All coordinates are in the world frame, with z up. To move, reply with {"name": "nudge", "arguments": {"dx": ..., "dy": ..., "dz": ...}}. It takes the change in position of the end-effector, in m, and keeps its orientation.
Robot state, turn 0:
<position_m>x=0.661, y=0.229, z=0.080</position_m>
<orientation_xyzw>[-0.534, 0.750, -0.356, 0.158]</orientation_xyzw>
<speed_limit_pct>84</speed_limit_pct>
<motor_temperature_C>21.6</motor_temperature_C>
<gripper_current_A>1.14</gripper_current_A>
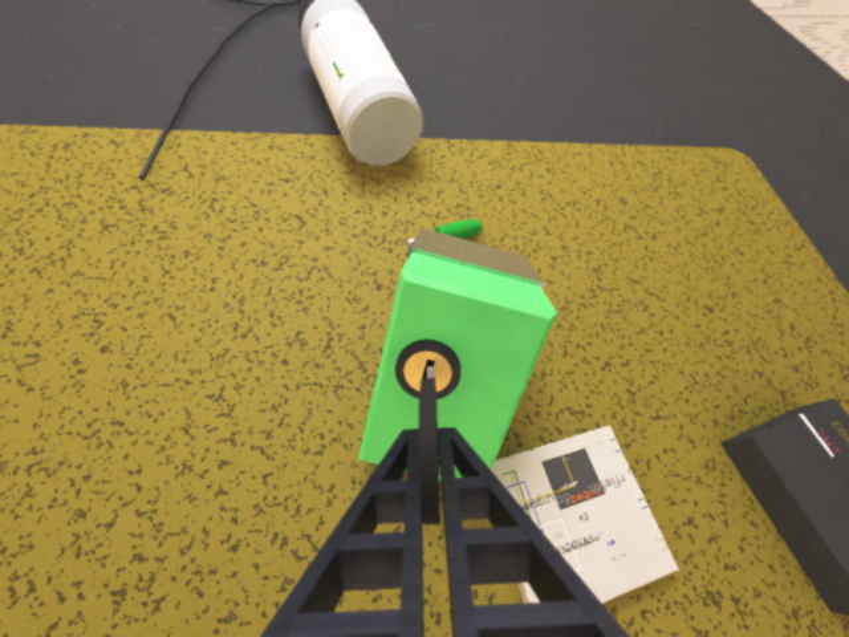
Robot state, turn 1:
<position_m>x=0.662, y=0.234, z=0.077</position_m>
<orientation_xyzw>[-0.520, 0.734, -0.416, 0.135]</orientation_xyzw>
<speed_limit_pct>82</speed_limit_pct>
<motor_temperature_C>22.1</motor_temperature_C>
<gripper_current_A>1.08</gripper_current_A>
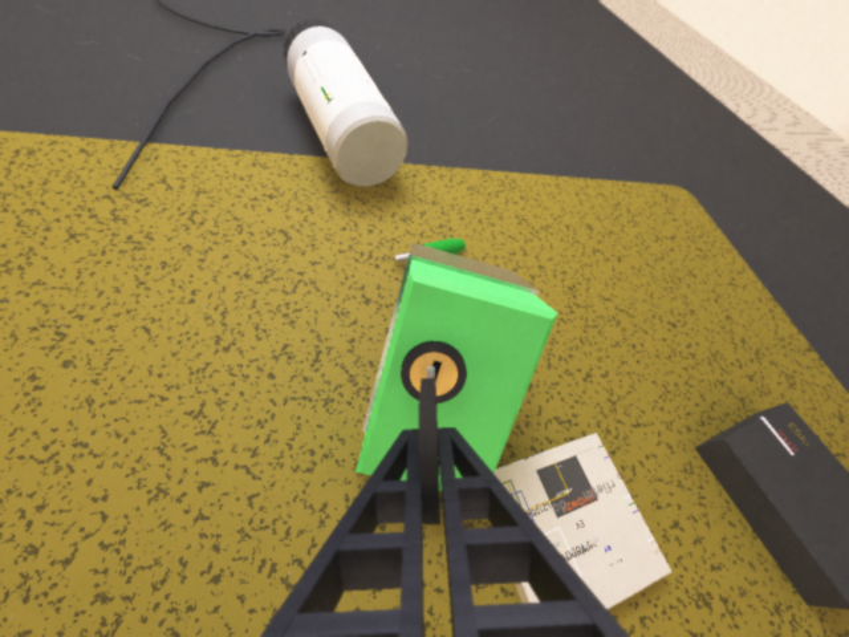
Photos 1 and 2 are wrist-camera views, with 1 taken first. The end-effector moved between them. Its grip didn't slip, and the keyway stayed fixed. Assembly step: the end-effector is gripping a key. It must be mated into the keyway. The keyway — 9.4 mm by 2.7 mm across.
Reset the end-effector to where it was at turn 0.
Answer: {"name": "nudge", "arguments": {"dx": -0.001, "dy": -0.005, "dz": 0.003}}
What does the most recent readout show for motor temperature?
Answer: 22.1 C
